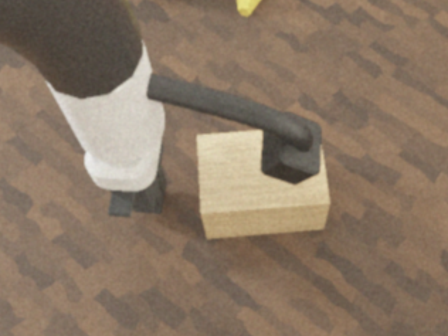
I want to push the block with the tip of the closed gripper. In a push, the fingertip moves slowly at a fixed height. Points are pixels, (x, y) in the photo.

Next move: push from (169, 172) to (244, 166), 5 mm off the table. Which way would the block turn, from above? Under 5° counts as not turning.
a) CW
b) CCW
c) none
a
